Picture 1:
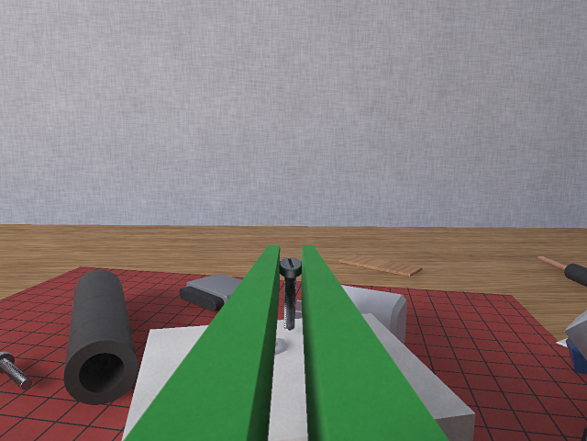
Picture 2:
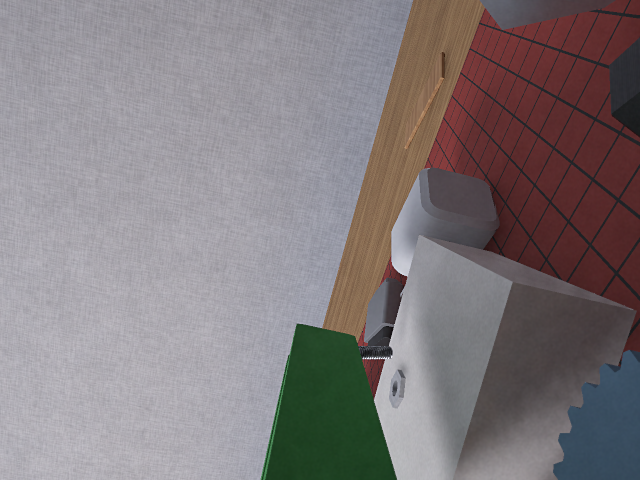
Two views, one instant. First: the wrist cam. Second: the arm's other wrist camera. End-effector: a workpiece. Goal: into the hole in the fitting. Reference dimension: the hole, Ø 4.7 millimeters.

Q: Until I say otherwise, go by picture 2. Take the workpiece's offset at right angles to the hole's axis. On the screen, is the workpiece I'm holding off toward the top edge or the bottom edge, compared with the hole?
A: top

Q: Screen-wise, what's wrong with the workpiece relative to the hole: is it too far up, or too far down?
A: It's too far up on the screen.

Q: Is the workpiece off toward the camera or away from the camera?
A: away from the camera

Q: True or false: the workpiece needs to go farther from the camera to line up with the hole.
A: False

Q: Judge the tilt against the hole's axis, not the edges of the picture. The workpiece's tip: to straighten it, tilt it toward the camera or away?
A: Toward, by 17°.

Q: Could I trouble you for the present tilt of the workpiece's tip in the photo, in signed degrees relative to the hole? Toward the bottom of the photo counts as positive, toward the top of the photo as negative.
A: -10°
